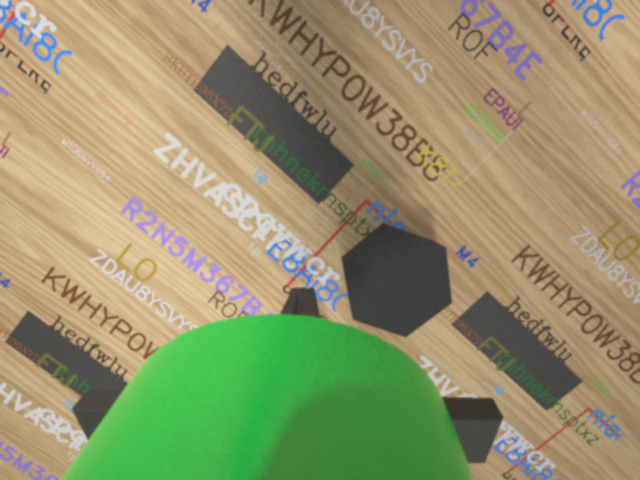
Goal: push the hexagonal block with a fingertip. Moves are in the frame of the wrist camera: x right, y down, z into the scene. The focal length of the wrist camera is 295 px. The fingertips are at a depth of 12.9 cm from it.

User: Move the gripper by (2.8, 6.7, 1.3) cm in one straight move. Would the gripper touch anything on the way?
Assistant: No.

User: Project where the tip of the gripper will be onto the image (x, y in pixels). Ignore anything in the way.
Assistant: (362, 426)

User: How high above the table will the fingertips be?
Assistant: 0.6 cm
